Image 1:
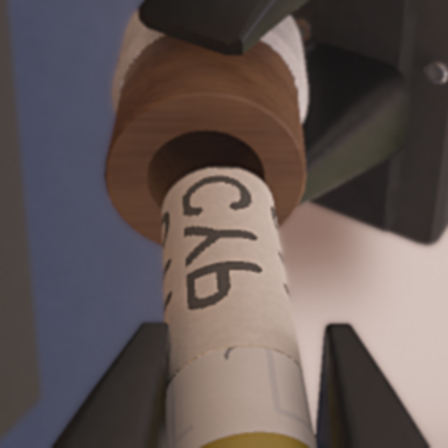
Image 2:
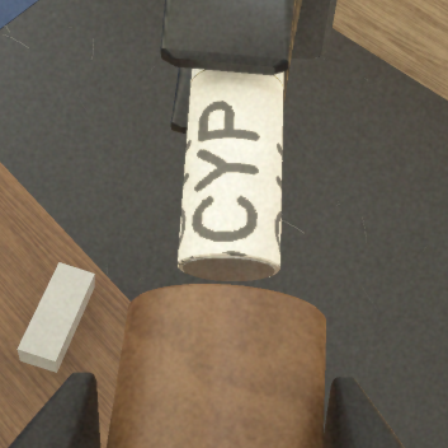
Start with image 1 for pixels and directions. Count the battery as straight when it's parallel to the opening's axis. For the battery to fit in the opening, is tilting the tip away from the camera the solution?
Yes
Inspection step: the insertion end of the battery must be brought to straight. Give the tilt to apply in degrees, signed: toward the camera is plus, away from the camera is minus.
-2°
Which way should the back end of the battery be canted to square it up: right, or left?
It should be canted left.
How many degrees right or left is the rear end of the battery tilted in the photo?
5° right.
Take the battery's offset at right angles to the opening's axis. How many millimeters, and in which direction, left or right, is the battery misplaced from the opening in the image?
2 mm, right
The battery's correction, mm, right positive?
-2 mm
